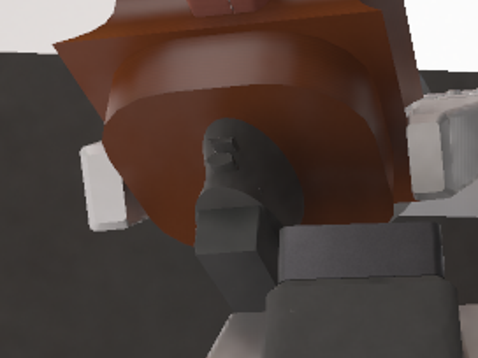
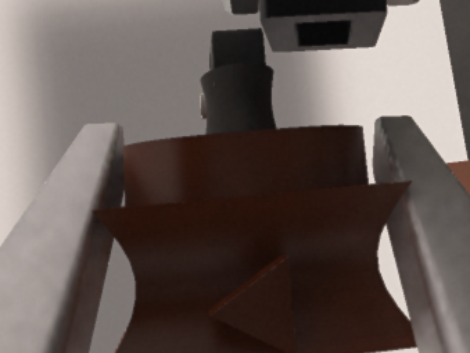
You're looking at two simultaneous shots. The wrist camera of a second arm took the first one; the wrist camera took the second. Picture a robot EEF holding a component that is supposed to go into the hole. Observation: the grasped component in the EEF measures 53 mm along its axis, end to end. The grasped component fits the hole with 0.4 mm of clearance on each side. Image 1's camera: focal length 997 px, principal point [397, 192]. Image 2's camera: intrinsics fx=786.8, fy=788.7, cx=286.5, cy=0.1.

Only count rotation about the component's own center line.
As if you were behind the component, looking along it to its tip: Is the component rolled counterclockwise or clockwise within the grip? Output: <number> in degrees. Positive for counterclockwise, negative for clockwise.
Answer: -4

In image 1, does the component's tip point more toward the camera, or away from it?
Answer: Toward
